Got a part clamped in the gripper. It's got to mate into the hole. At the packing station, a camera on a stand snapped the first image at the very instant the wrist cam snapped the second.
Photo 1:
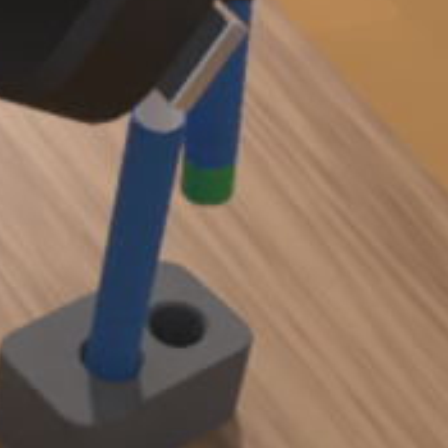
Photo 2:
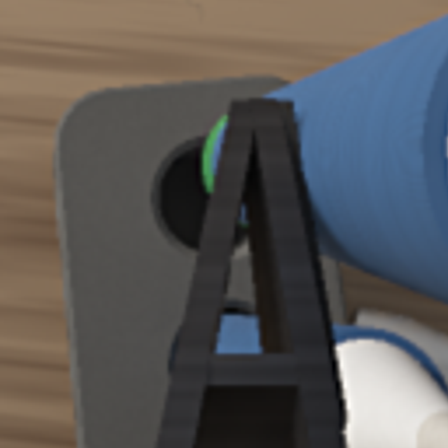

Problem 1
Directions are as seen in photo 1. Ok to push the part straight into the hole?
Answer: Not yet. Swing the part's back end 5 degrees right, pivoting on its leading end. Then guide it straight in.
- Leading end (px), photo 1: (206, 191)
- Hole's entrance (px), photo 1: (176, 324)
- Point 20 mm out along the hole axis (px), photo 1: (189, 266)
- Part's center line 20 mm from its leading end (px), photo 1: (212, 128)
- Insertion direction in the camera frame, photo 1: [-0.05, 0.75, 0.66]
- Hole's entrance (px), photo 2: (213, 198)
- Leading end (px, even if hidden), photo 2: (264, 165)
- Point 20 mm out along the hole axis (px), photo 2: (233, 187)
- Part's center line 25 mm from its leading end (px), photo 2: (298, 164)
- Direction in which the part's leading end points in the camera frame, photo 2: [0.04, 0.18, 0.98]
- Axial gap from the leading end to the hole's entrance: 45 mm
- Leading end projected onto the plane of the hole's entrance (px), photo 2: (213, 196)
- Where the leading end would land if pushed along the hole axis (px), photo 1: (177, 323)
